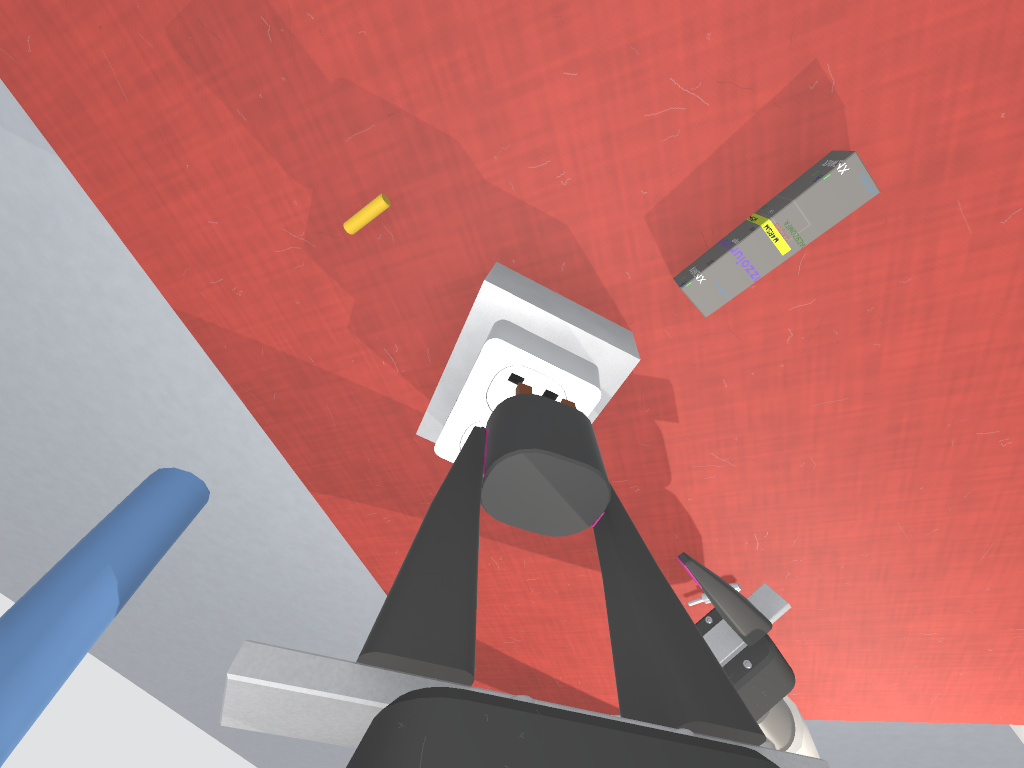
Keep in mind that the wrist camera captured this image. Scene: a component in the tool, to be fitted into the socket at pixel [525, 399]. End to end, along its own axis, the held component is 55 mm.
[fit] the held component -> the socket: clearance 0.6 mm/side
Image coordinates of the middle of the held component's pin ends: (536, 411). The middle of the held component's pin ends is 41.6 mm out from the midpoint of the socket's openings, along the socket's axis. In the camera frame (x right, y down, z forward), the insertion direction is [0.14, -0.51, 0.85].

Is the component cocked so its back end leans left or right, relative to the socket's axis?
Right

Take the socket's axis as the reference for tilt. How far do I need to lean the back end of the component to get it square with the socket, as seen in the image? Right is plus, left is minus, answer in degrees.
-8°

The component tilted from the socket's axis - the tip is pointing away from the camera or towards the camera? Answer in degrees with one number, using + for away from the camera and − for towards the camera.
2

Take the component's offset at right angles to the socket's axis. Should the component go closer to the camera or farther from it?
Farther

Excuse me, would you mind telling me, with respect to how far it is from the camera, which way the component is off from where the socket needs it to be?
Too near the camera

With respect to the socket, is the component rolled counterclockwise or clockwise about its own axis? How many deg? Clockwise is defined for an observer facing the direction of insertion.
Counterclockwise, 2 deg

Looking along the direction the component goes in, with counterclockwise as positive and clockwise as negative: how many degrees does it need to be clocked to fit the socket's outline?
-2°

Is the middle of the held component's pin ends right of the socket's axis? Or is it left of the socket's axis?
Right

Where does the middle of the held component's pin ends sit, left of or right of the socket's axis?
Right

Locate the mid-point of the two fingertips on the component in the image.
(536, 453)

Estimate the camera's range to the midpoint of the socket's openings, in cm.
23.7 cm

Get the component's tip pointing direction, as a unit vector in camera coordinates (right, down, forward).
[0.00, -0.49, 0.87]

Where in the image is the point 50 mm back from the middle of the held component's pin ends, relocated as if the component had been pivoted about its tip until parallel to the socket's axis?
(525, 488)

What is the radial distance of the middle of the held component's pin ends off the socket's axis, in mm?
23 mm
